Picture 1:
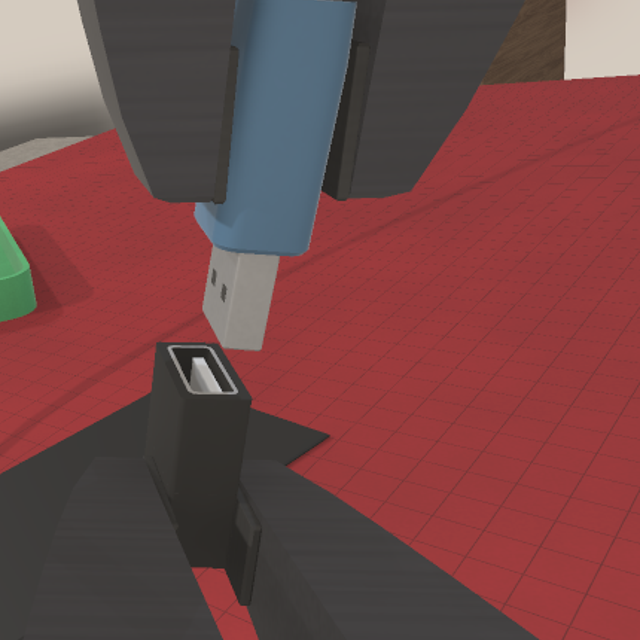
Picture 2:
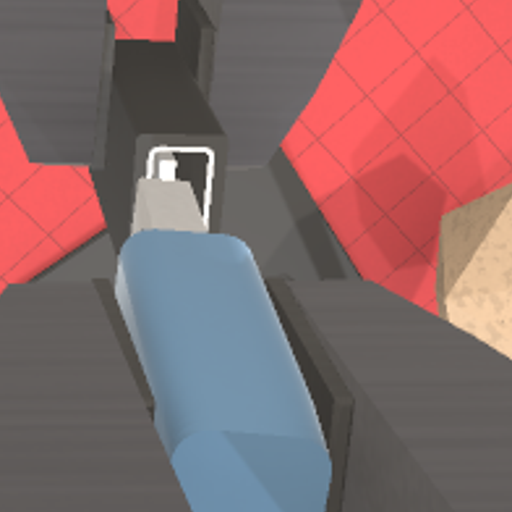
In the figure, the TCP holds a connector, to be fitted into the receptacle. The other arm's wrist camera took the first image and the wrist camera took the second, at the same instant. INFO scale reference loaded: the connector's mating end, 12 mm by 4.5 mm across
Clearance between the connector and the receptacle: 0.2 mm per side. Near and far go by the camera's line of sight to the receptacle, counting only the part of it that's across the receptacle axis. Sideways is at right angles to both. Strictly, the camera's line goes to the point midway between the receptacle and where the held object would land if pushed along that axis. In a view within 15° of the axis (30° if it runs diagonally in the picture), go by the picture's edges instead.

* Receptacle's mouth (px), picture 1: [200, 368]
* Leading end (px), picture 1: [229, 330]
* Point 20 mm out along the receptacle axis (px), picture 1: [220, 213]
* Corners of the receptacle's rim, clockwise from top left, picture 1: [170, 347], [208, 347], [235, 392], [192, 392]
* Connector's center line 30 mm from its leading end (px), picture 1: [276, 77]
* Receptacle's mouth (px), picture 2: [176, 213]
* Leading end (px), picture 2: [155, 239]
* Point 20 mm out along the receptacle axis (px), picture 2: [226, 332]
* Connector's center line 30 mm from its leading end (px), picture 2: [217, 449]
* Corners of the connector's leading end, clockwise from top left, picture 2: [138, 176], [190, 180], [173, 301], [122, 296]
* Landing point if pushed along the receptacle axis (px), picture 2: [144, 210]
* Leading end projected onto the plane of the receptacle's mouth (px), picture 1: [224, 369]
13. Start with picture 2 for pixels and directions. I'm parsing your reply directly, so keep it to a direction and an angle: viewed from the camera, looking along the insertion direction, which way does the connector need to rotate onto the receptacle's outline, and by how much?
counterclockwise 2°
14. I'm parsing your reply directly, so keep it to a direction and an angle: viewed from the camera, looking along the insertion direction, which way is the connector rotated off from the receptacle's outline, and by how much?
clockwise 2°
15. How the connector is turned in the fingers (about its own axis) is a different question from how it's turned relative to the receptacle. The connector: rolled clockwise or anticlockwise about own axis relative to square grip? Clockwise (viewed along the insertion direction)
Clockwise
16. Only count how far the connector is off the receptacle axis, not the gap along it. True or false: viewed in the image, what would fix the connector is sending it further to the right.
True
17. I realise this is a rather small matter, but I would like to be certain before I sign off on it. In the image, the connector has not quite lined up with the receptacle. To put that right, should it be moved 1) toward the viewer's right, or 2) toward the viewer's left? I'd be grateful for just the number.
1
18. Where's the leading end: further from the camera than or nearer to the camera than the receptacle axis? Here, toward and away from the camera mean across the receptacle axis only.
Nearer
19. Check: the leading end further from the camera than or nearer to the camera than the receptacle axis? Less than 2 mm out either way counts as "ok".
ok
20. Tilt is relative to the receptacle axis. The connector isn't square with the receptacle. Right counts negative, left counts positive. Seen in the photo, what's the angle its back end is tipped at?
2°
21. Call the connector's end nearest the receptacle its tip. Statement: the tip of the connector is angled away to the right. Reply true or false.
true
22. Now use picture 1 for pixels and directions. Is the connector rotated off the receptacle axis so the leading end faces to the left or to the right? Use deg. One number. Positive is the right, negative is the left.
-2
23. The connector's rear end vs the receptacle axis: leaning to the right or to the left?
Right
